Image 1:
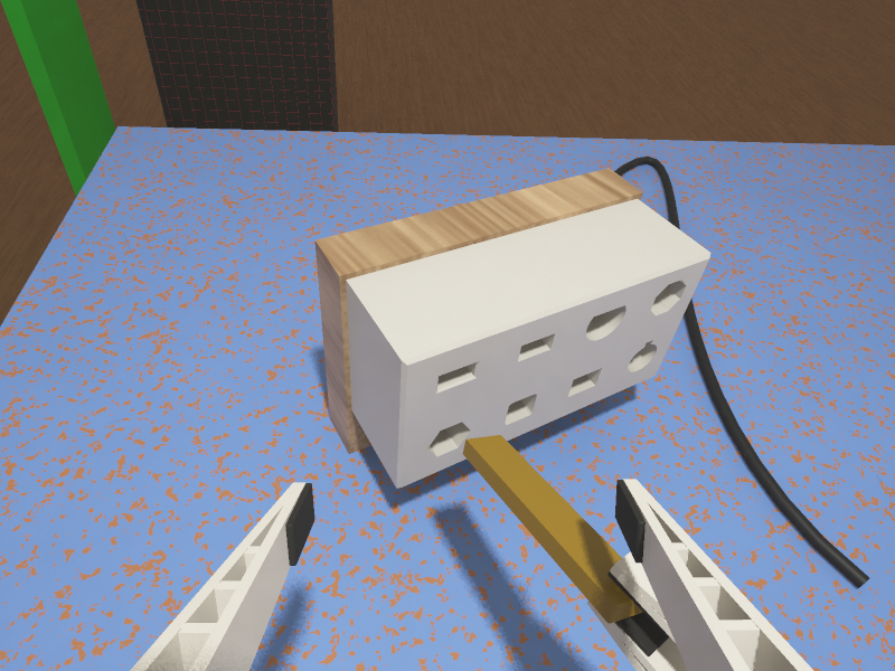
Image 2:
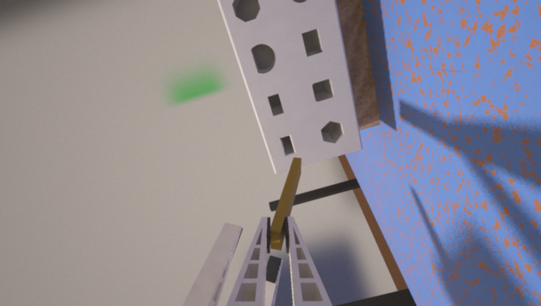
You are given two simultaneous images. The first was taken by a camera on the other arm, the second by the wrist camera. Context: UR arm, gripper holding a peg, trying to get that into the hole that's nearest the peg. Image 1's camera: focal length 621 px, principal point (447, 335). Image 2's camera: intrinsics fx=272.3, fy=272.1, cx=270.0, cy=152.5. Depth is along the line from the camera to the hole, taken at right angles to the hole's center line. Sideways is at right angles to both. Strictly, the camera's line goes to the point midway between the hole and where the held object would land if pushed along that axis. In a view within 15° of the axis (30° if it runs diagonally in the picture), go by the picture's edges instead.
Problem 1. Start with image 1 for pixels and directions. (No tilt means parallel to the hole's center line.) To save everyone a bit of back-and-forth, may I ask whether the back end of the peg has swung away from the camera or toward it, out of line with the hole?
Toward

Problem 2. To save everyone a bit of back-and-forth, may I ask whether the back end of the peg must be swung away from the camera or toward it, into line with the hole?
Away

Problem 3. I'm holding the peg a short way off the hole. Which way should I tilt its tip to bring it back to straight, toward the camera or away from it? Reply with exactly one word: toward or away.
toward

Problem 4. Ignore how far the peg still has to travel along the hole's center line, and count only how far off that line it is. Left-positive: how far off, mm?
7.0 mm

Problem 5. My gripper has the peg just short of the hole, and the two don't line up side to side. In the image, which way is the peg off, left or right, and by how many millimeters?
Left, 7.0 mm

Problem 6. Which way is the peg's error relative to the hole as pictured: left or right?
Left

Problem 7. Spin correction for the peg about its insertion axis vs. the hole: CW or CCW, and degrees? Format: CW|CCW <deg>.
CCW 16

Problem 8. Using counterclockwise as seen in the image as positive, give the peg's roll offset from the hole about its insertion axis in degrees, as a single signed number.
-16
